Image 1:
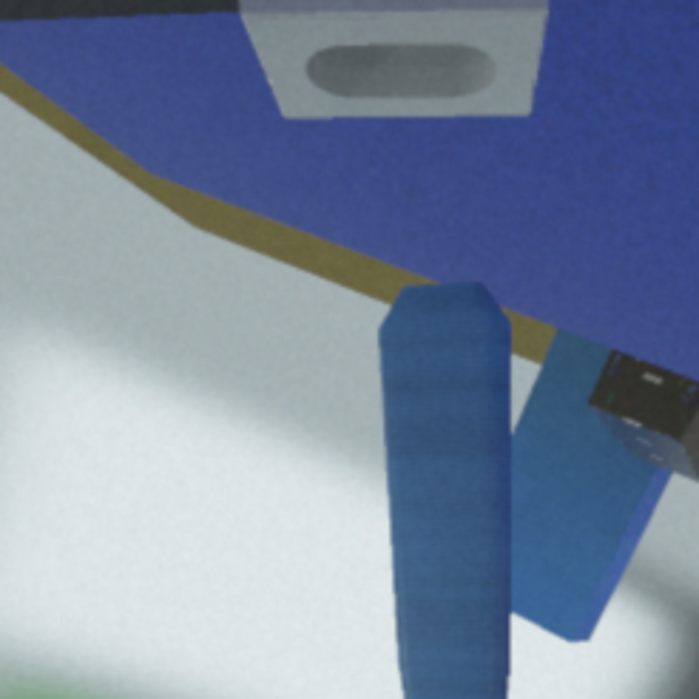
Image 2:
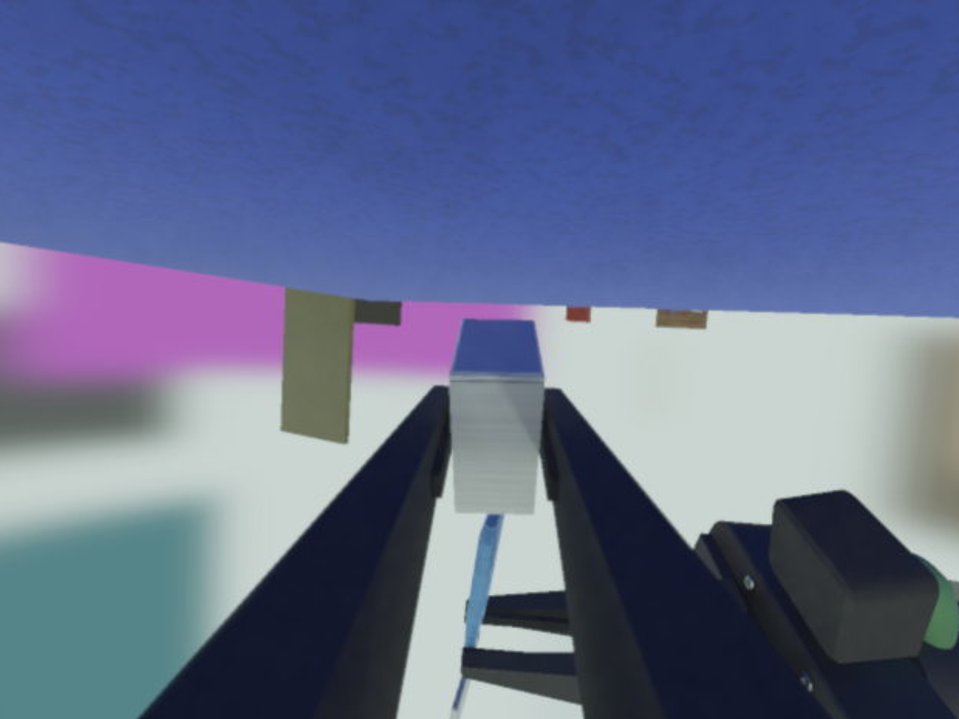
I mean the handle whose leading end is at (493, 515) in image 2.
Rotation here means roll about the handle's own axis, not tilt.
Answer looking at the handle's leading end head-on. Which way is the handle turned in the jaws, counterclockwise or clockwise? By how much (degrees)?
Clockwise, 14°
